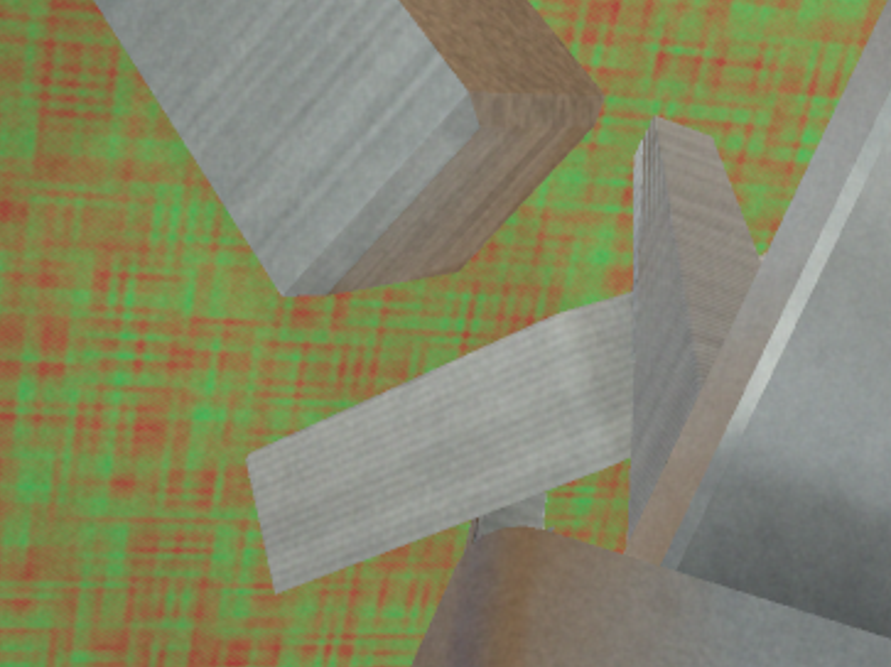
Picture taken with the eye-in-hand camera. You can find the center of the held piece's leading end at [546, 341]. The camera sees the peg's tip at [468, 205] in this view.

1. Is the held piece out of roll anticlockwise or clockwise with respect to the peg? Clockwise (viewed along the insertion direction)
Anticlockwise
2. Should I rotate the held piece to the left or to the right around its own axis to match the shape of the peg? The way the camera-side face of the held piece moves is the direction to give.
Right
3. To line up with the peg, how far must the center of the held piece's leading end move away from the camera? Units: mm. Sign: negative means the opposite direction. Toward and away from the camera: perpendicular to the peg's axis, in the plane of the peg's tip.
-0.8
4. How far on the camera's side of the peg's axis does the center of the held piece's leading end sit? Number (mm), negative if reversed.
-0.8
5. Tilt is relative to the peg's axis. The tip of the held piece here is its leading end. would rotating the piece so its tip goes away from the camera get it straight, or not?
yes
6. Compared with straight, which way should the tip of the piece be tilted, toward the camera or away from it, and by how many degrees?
Away from the camera, 9.9°
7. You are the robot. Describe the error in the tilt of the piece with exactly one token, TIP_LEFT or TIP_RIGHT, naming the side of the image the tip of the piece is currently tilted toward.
TIP_RIGHT
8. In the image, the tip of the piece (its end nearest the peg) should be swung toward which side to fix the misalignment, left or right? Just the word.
left
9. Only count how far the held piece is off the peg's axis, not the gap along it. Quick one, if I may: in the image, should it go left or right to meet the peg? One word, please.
right
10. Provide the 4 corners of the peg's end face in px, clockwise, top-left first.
[479, 127], [594, 126], [458, 272], [325, 295]
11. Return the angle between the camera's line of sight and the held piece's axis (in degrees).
86.6°
